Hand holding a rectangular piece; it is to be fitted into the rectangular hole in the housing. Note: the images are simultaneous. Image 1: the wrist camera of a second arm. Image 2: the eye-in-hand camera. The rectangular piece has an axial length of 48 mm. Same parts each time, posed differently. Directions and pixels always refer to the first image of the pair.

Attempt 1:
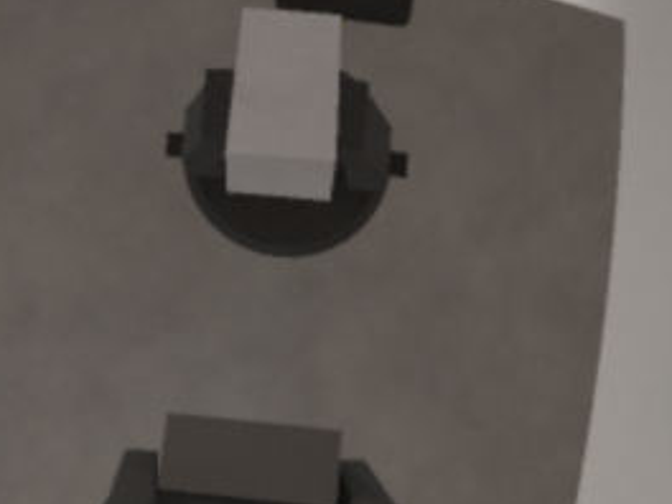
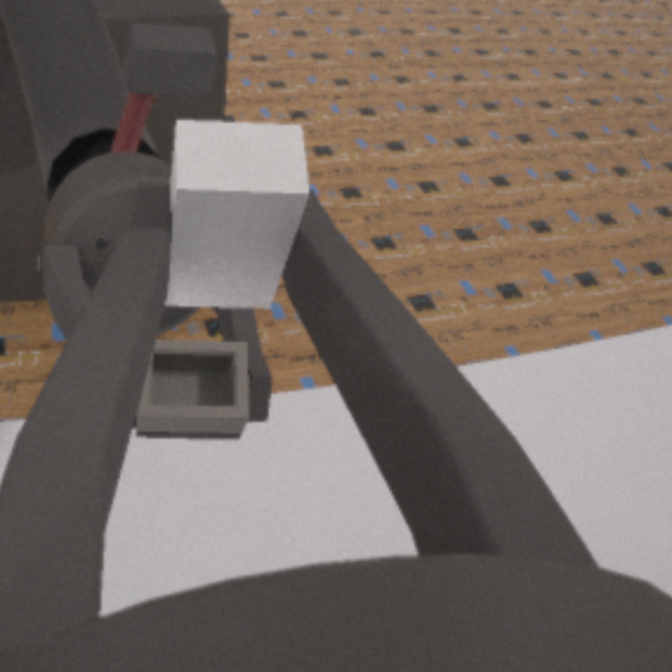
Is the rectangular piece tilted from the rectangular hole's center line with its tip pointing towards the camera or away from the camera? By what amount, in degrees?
0°
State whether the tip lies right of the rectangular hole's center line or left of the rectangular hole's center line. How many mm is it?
0.0 mm
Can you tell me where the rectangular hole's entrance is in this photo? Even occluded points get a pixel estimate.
[253, 441]
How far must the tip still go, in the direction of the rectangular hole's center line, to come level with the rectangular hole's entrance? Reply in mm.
66.4 mm

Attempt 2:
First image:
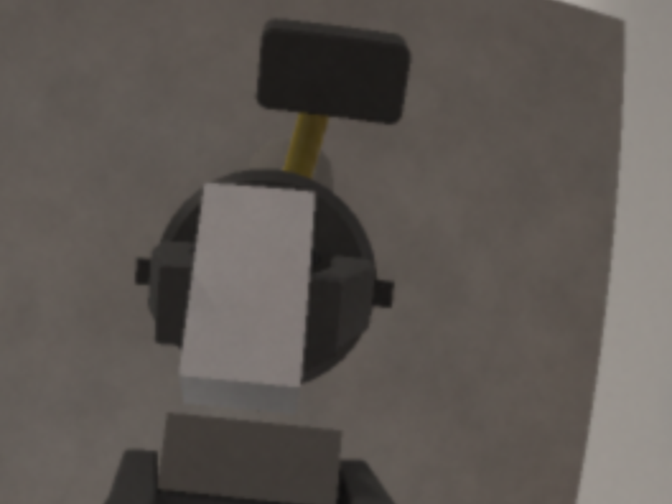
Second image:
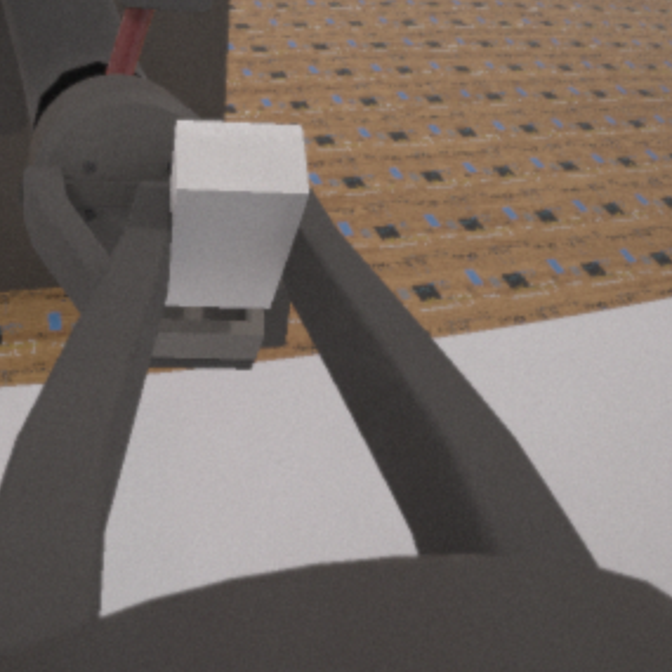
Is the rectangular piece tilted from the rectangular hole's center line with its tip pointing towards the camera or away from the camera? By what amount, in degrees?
0°
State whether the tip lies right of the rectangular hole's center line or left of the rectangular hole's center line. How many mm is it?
4.1 mm left
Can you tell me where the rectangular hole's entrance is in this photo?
[253, 441]
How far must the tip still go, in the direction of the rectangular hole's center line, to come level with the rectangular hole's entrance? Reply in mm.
10.8 mm

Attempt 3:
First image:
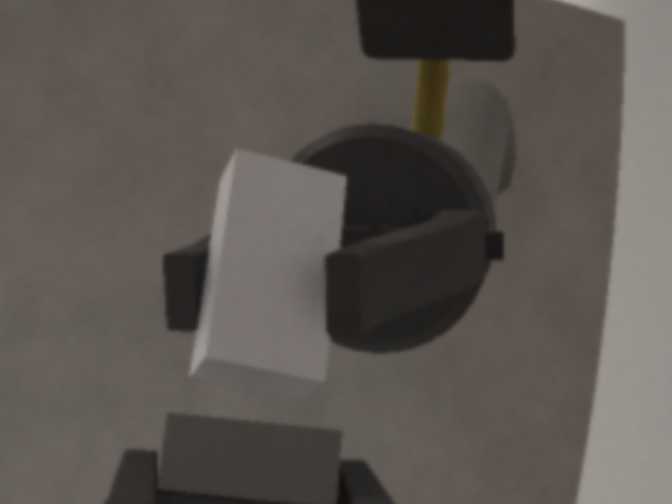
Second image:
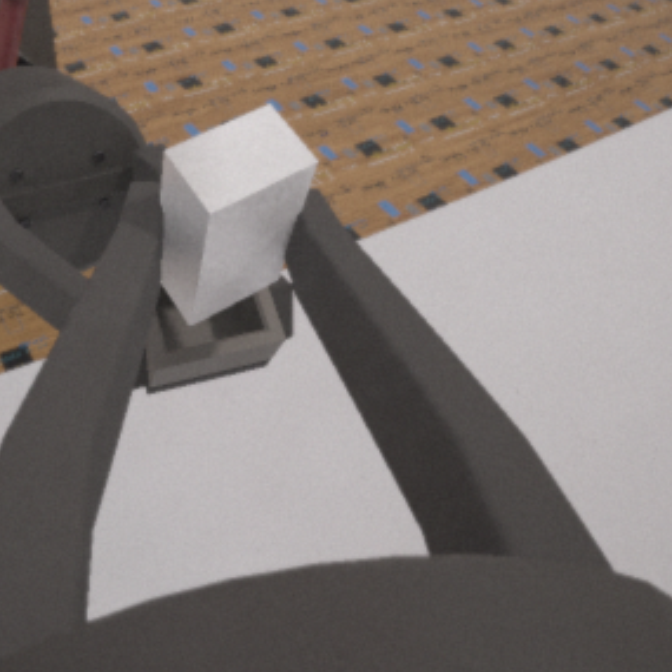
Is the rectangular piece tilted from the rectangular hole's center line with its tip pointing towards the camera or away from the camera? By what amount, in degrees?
6° away
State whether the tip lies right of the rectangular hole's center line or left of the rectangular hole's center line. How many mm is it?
1.1 mm left
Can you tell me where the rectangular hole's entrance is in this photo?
[253, 441]
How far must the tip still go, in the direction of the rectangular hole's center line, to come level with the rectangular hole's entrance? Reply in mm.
12.6 mm

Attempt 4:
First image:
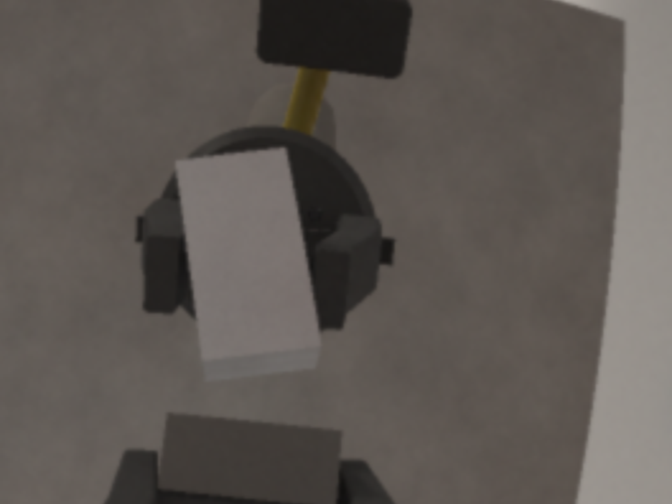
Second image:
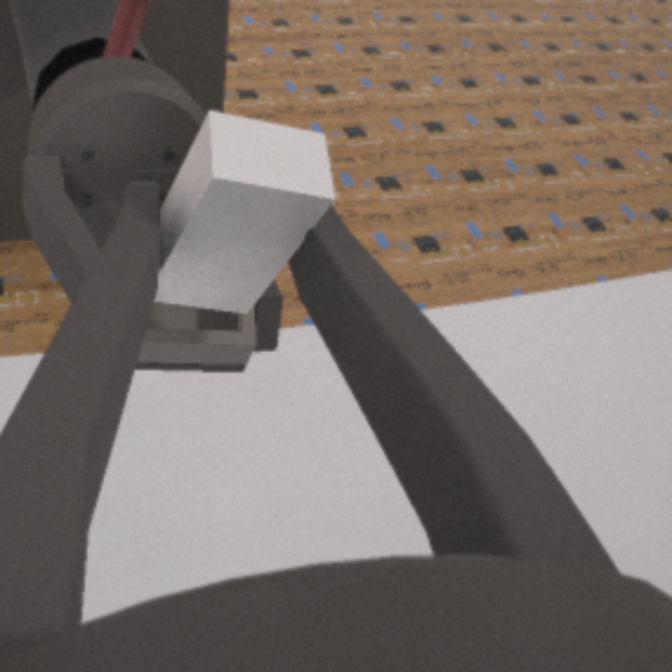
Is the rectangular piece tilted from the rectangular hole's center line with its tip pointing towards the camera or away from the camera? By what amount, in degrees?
6° away
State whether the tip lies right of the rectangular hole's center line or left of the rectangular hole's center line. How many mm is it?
0.1 mm left
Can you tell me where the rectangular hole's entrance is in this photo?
[253, 441]
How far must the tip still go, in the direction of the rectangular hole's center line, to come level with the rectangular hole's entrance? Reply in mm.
18.4 mm
